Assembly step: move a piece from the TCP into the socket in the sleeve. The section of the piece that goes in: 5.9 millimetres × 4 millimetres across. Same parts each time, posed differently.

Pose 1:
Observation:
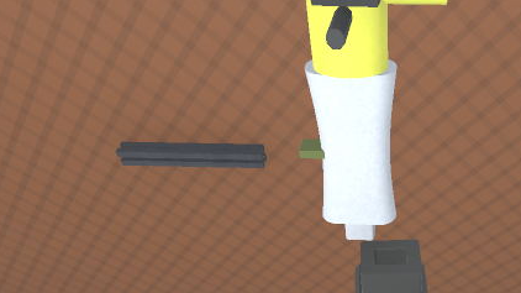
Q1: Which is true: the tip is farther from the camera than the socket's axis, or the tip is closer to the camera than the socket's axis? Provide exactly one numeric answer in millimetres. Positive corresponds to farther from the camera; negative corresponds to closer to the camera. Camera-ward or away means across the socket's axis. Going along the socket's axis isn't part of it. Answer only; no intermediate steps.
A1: 7.2

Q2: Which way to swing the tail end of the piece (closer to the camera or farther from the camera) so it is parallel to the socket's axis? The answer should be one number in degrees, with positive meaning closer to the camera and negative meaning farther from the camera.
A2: 0

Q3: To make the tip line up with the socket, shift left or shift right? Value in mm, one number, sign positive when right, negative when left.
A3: 6.0

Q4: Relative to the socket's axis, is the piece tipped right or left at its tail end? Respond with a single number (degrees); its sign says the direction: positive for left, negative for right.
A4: 0

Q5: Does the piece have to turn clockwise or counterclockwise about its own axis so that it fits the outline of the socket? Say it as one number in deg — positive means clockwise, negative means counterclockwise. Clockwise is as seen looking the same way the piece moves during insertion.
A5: -5
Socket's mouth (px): [390, 256]
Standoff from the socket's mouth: 0.1 mm

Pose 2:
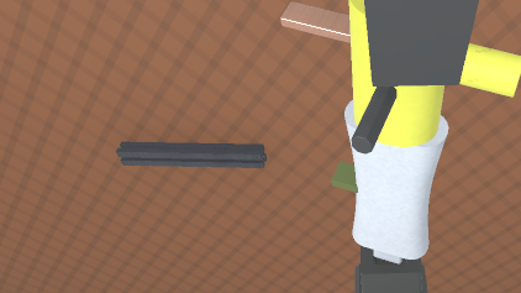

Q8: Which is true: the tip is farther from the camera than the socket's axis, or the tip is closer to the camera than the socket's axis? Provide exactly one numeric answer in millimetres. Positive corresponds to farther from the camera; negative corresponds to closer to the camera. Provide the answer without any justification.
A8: -0.1

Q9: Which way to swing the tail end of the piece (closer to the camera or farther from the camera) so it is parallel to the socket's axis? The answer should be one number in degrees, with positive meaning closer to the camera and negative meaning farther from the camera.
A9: -17

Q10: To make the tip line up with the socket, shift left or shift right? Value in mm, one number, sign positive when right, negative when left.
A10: 0.2

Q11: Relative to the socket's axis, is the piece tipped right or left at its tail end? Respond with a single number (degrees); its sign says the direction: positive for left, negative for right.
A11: -2

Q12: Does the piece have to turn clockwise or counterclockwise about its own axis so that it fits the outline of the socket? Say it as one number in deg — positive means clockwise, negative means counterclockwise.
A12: -20
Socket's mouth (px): [390, 256]
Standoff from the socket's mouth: 0.9 mm

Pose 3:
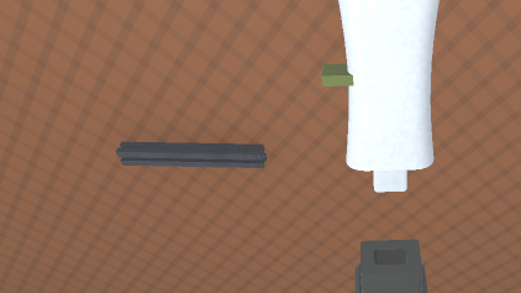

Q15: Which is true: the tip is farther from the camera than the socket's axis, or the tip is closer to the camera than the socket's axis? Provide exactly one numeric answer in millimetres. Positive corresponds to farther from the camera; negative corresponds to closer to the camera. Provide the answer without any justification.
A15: 0.0

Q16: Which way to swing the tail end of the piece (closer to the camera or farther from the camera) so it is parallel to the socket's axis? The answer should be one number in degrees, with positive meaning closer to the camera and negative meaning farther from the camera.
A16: 0

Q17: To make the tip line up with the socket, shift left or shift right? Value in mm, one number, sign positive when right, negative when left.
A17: 0.0

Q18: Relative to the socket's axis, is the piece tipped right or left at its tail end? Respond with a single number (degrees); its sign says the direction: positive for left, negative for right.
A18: 0

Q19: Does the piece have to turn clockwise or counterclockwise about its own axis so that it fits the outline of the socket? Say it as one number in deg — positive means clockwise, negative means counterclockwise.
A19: 0
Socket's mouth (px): [390, 256]
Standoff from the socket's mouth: 16.4 mm

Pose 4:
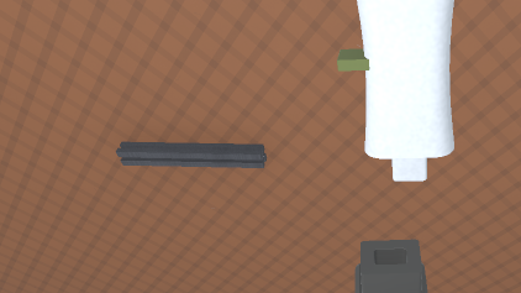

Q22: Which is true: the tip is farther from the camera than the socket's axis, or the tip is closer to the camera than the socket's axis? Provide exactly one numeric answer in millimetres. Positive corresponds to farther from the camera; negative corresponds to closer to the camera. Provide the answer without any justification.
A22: -0.3

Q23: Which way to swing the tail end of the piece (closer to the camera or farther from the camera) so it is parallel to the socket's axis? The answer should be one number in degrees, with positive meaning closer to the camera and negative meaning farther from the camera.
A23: 1

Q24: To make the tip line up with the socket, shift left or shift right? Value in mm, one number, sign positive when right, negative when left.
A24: -3.5

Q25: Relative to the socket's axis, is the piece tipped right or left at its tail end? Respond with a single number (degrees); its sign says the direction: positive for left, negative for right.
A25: 3

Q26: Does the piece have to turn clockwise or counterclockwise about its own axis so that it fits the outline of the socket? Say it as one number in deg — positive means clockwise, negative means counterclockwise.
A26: -5
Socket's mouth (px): [390, 256]
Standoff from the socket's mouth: 18.7 mm

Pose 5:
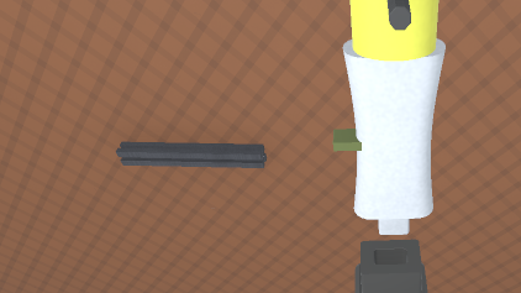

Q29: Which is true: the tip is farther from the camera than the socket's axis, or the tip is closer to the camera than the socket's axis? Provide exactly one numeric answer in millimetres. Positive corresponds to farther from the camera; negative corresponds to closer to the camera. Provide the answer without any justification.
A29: 1.9

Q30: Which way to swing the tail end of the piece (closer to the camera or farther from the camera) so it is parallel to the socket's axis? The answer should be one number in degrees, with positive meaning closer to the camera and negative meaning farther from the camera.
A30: -3

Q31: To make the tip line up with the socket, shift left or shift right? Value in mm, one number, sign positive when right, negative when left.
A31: -0.6

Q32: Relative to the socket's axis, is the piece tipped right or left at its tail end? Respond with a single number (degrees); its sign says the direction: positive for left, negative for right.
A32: 0

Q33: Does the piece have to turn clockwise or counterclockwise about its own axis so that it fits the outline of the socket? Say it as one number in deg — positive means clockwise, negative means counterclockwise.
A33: 0
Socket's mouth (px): [390, 256]
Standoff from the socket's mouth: 5.5 mm

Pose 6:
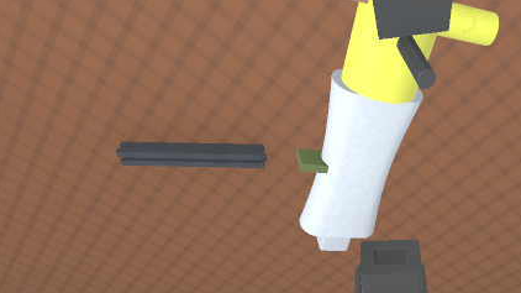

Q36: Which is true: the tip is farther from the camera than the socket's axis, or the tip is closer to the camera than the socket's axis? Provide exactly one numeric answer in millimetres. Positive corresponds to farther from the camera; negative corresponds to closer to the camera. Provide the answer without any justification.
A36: 3.4

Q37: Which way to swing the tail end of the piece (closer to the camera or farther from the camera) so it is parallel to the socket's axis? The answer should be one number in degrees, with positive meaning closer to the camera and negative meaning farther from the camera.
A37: -4

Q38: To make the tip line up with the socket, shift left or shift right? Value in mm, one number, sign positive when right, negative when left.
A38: 11.7

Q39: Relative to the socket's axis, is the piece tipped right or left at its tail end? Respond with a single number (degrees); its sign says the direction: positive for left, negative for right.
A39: -17

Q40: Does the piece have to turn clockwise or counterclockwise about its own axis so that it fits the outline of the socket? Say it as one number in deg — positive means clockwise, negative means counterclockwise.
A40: 15
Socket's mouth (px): [390, 256]
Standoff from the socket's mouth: 1.1 mm

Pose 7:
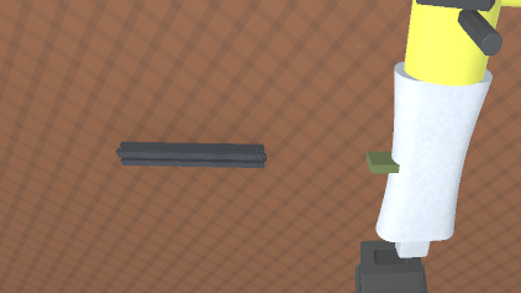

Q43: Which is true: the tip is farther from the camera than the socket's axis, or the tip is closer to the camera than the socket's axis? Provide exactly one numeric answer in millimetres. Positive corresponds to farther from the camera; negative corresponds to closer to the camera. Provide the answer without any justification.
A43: -1.6

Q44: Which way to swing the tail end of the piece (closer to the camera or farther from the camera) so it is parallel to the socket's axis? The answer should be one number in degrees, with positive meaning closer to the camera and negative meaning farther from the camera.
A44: 1

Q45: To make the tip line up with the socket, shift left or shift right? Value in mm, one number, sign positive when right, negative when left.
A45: -4.0

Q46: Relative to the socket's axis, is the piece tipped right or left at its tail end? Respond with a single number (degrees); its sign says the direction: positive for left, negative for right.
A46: -7

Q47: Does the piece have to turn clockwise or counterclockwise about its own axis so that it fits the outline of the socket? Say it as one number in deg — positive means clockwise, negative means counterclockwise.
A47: 10
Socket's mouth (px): [390, 256]
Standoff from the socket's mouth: 2.8 mm

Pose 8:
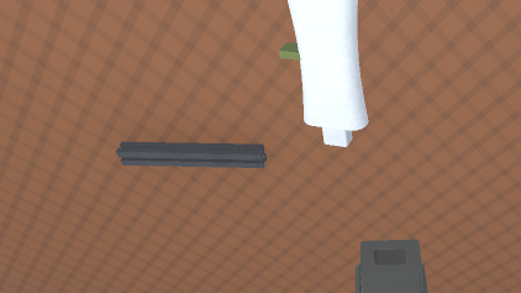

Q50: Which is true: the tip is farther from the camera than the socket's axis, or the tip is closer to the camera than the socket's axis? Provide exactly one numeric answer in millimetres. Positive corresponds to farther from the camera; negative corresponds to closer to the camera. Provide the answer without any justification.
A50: 32.7

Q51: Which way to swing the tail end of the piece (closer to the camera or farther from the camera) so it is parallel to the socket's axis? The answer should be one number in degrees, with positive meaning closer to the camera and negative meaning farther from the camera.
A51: -2

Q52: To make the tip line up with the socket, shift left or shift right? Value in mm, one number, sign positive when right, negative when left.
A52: 10.0

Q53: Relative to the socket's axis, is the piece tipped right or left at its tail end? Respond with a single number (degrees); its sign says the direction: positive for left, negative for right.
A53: 1

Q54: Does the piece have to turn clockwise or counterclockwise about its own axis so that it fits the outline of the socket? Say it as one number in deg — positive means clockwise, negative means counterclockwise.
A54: -19
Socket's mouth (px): [390, 256]
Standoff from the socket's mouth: 7.5 mm
